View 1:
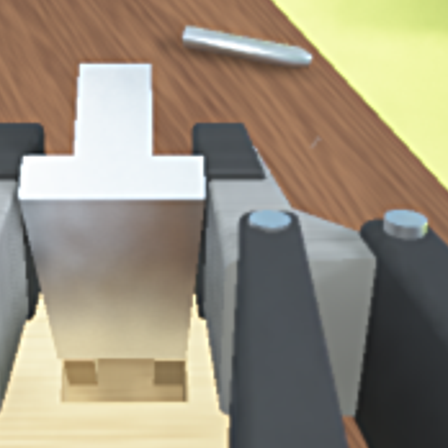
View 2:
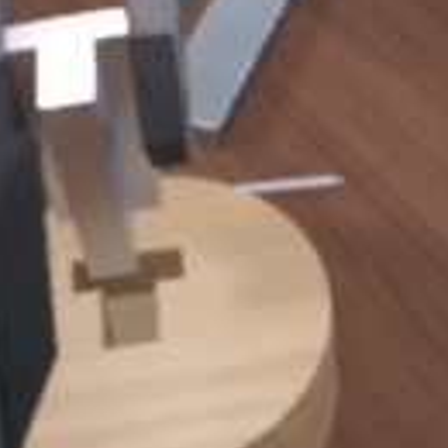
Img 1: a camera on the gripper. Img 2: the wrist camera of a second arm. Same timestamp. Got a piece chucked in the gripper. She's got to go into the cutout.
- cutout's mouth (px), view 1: (124, 342)
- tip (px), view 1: (122, 301)
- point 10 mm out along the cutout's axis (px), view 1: (123, 323)
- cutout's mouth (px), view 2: (129, 297)
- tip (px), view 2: (111, 233)
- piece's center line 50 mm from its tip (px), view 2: (67, 68)
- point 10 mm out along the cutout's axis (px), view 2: (121, 271)
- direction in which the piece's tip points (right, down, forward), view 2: [0.04, 0.60, 0.80]
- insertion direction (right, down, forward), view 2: [0.04, 0.61, 0.79]
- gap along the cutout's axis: 22.3 mm
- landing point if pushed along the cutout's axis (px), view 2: (128, 294)
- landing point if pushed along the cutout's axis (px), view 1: (125, 346)
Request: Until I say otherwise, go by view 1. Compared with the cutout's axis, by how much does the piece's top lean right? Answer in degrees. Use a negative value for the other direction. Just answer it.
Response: 0
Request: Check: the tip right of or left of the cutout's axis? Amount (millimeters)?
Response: right, 0.1 mm
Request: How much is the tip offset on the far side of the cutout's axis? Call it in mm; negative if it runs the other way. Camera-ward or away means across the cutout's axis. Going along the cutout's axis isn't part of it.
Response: -1.0
